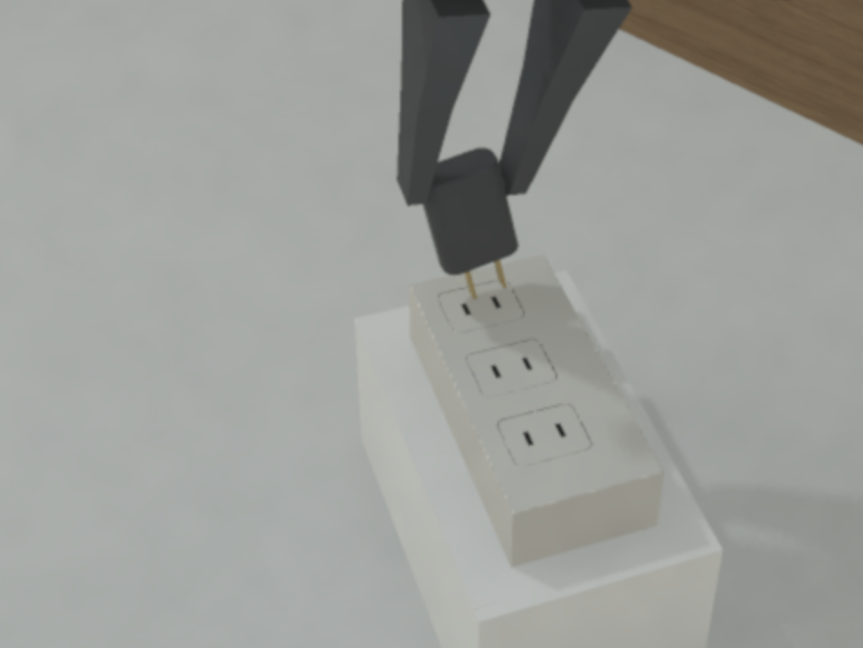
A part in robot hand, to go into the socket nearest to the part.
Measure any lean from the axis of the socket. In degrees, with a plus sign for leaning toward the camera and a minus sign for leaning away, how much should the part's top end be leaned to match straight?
+5°

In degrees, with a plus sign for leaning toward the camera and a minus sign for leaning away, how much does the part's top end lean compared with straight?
-5°

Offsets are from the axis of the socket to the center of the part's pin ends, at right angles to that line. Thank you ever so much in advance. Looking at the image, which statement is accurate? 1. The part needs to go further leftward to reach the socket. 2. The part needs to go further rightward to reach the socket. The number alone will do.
1

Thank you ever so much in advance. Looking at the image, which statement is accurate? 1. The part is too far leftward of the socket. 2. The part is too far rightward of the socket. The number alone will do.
2

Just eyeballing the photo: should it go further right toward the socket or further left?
It should go further left.

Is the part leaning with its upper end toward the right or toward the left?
Its upper end is leaning toward the left.

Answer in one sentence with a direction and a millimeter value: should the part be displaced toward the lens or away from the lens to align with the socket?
It should be displaced 3.6 mm toward the lens.

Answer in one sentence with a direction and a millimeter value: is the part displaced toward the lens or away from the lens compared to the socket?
It is displaced 3.6 mm away from the lens.

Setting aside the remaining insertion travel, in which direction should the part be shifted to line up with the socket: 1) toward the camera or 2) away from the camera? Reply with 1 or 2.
1
